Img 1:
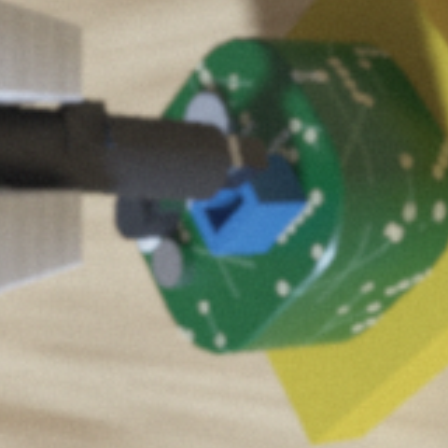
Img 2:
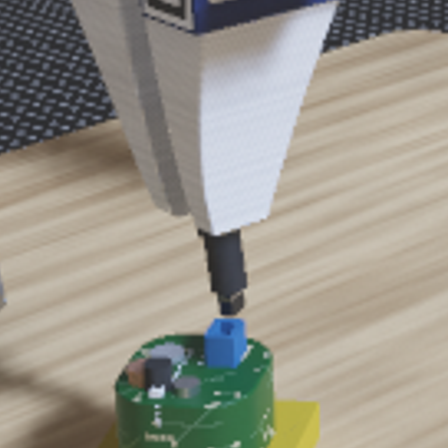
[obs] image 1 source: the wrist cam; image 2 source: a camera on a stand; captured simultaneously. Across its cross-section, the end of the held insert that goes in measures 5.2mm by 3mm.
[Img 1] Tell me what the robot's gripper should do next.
Tilt the held insert's back end 4° down in the image and 4° closer to the camera, pivoting on its leading end. Roll it 14° counterclockwise, as seen from its back end. Shift the held insert 3.7 mm down in the image and 5.0 mm farther from the camera. Then slide it straight in.
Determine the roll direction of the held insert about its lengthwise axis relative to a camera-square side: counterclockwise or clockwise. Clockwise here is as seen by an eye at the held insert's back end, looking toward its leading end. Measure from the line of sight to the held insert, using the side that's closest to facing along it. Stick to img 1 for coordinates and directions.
Counterclockwise
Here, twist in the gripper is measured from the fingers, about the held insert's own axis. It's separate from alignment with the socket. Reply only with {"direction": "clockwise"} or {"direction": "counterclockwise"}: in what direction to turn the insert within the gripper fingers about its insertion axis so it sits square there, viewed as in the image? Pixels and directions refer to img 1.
{"direction": "clockwise"}
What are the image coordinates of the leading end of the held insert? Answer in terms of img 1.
(252, 165)
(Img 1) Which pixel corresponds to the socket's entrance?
(222, 204)
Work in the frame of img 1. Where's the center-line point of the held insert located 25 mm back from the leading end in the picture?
(13, 146)
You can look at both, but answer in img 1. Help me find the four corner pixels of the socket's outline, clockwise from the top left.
(230, 173), (244, 201), (215, 235), (201, 207)
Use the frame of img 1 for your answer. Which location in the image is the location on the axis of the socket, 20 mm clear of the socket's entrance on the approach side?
(46, 209)
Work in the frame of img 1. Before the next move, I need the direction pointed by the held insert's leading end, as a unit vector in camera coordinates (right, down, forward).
[0.90, 0.07, 0.43]
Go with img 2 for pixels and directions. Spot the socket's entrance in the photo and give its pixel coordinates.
(224, 327)
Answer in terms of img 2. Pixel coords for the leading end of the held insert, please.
(233, 311)
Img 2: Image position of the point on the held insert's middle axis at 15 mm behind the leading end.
(222, 240)
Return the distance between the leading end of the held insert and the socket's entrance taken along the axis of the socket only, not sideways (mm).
0.5 mm
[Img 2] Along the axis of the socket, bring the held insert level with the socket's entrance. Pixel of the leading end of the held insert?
(233, 314)
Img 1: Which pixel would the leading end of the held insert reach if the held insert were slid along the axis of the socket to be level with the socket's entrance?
(256, 165)
